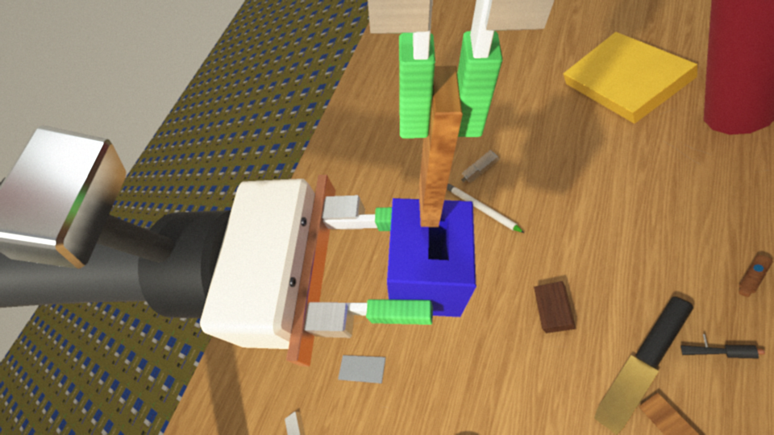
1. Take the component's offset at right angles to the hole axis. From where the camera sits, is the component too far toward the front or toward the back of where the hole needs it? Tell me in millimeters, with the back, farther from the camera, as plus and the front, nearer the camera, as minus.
+14.4 mm
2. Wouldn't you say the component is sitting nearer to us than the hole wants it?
No
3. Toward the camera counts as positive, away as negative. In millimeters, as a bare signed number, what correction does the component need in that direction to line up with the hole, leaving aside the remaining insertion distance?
14.4
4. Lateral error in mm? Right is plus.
-6.9 mm
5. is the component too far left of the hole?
yes
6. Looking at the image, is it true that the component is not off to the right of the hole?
Yes
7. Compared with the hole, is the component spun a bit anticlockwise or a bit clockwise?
anticlockwise
